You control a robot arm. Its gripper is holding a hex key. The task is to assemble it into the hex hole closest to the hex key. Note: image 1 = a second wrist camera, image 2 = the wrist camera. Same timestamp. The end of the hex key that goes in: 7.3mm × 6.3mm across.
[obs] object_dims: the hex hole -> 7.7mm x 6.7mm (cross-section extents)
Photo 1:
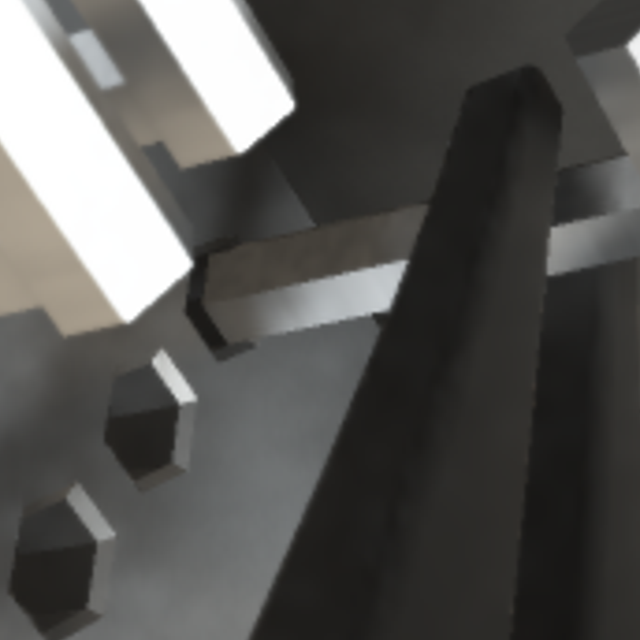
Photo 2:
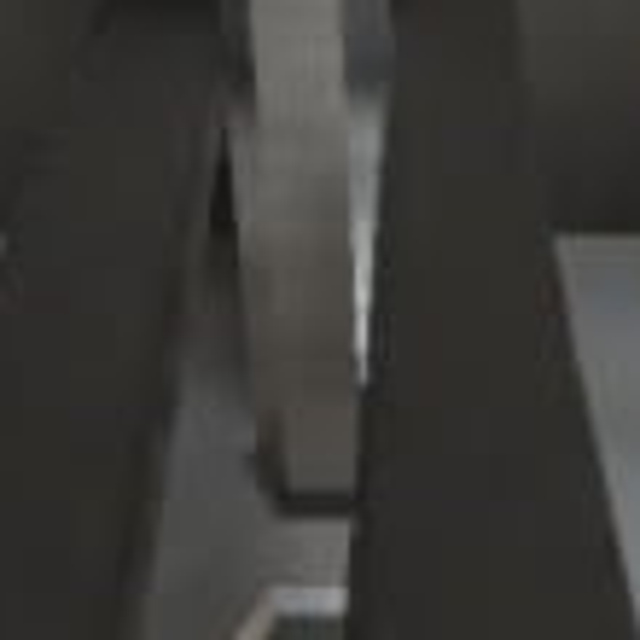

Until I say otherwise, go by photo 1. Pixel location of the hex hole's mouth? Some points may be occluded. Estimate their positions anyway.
(226, 296)

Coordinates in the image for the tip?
(229, 294)

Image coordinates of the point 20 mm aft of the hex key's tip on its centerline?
(464, 241)

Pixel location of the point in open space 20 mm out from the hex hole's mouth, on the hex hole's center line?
(461, 244)

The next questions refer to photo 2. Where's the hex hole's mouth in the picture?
(331, 443)

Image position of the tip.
(332, 437)

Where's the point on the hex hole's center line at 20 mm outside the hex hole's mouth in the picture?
(313, 170)

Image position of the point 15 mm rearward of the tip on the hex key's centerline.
(319, 236)

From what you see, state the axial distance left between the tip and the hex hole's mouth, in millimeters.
0

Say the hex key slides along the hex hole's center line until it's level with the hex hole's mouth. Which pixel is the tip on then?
(332, 439)

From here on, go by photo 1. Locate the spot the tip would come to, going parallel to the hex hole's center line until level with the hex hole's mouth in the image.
(227, 295)

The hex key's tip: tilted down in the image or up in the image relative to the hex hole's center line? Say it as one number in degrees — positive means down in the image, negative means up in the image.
0

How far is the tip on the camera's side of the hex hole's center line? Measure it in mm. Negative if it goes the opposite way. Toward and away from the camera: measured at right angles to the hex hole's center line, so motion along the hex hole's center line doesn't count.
0

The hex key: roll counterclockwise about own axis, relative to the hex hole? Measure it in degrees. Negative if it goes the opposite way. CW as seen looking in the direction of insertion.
0

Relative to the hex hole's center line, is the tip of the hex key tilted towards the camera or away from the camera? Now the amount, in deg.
0°
